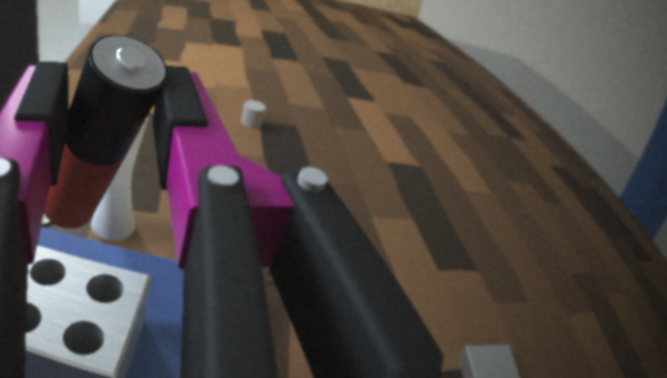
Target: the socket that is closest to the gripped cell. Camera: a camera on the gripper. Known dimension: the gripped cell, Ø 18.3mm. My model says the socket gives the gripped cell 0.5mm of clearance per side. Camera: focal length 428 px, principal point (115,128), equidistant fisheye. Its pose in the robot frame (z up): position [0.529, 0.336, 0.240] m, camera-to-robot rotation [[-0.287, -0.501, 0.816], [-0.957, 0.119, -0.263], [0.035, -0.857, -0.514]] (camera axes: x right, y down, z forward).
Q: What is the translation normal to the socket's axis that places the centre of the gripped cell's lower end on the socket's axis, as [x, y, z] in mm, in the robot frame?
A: [-3.1, -3.3, 0.0]
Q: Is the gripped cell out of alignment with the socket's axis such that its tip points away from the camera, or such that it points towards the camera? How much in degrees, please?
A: 20.5 deg away
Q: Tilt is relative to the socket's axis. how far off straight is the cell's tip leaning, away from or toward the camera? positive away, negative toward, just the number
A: +20.5°
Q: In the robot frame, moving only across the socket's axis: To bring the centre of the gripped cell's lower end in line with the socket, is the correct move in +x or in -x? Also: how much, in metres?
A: 0.003 m -x
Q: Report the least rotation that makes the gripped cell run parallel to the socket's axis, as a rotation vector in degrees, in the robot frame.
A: [-9, 22, 0]
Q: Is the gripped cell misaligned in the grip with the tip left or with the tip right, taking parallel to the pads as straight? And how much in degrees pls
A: 15.2 deg left
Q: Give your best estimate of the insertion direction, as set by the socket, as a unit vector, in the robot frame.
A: [0.00, 0.00, -1.00]
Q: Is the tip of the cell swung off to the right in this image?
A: No.
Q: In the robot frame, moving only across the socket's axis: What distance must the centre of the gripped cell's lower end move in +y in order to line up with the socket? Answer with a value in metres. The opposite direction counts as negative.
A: -0.003
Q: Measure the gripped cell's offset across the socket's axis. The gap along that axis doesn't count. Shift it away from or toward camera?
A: Toward
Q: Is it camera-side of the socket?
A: No.
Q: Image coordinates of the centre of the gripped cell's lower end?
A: (67,204)
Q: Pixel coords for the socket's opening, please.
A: (83,337)
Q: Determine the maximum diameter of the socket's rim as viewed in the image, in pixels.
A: 42
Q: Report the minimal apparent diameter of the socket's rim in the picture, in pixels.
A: 34
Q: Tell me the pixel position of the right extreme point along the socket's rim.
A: (104,336)
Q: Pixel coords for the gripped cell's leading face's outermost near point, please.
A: (65,229)
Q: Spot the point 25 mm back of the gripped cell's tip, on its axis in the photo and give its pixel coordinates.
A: (85,163)
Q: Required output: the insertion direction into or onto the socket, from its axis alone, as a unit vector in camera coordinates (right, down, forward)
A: [-0.03, 0.86, 0.51]
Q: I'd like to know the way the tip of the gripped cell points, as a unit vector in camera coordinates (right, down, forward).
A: [-0.29, 0.61, 0.74]
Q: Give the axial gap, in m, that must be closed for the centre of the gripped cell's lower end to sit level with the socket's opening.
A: 0.081 m
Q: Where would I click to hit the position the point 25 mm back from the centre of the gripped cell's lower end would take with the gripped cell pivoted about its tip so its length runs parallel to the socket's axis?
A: (65,140)
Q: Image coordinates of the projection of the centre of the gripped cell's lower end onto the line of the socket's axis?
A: (79,209)
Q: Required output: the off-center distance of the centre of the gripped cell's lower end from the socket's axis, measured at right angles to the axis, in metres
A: 0.005
